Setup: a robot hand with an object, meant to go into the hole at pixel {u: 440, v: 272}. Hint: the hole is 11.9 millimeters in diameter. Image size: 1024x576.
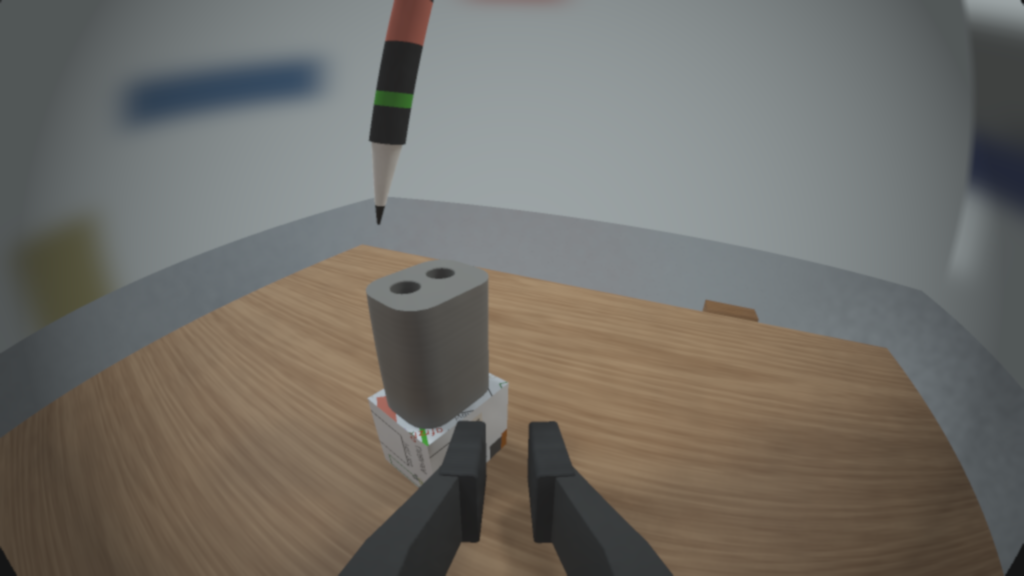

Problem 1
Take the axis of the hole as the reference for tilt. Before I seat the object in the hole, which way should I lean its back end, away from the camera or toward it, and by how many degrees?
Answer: Away from the camera, by 6 degrees.
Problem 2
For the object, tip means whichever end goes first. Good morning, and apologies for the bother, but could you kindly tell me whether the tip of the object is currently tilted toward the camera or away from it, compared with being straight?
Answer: Away
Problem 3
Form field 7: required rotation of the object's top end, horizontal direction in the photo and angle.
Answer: Left, 9°
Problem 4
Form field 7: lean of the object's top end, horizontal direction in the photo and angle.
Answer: Right, 9°
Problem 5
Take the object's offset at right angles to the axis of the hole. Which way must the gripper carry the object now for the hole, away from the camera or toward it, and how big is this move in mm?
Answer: Away from the camera, 29.5 mm.
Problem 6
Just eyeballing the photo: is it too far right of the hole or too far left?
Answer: It's too far left.
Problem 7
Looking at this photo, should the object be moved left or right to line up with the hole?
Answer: It should be moved right.
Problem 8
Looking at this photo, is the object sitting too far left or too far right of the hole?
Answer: It's sitting too far left.
